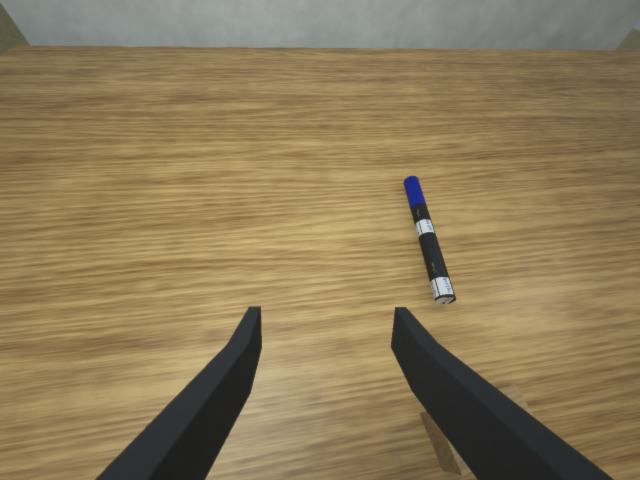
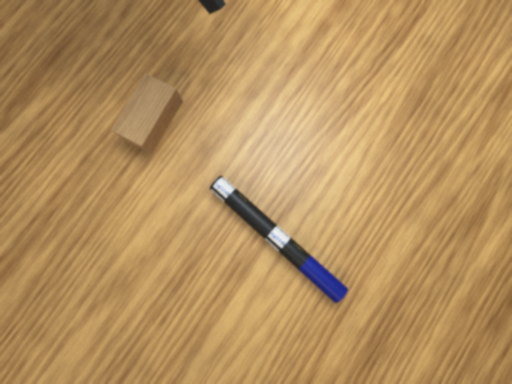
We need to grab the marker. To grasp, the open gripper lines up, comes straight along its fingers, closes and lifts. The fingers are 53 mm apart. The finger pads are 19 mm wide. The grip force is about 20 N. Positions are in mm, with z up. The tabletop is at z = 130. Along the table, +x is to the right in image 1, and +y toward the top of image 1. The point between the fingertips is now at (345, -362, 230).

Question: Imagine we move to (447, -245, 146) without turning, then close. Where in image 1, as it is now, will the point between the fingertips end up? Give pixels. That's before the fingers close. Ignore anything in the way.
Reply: (429, 231)

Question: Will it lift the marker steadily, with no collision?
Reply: Yes.
